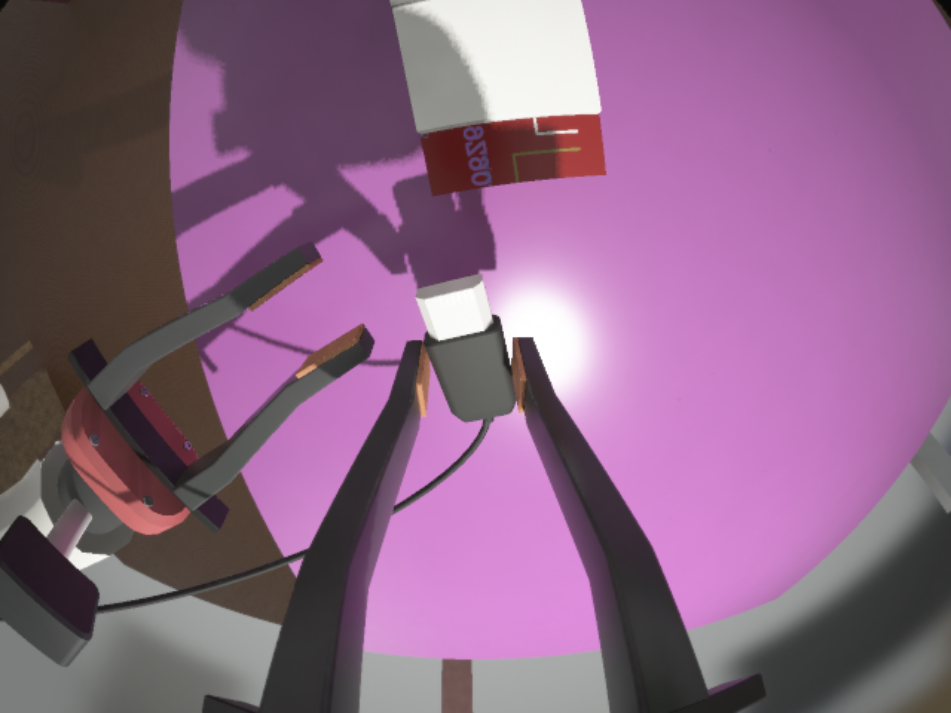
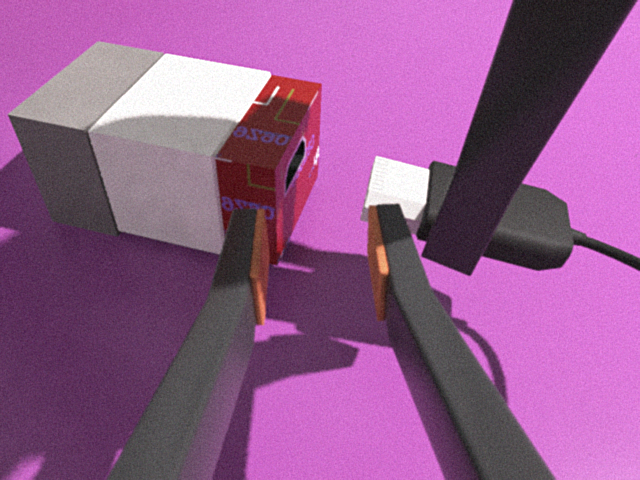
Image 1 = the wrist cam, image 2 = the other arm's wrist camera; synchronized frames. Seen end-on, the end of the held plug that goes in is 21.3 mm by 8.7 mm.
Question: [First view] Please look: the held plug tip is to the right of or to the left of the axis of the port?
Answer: Left

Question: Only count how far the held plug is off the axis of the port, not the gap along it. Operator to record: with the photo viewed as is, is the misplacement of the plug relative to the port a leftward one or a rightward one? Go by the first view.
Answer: Leftward

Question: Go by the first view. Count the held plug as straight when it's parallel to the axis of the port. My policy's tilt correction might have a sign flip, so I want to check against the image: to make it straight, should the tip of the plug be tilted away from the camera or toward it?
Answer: The tip should be tilted away from the camera.

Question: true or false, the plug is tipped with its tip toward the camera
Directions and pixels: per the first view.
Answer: true

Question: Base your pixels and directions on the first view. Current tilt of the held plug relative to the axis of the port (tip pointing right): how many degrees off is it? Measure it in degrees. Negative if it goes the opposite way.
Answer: -4

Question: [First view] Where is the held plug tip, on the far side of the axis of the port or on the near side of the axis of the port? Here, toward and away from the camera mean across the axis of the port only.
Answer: Near side

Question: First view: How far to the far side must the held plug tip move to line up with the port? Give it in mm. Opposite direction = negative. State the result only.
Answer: +14.1
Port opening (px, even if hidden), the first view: [498, 182]
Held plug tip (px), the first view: [448, 287]
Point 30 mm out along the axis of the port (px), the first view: [511, 269]
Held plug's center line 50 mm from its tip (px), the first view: [483, 400]
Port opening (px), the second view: [295, 163]
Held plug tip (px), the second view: [368, 184]
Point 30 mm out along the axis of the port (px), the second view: [384, 180]
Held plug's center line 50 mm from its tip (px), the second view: [542, 229]
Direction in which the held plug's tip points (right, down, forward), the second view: [-0.97, -0.25, 0.02]
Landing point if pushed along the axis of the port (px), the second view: [274, 164]
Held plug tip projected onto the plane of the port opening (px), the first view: [429, 197]
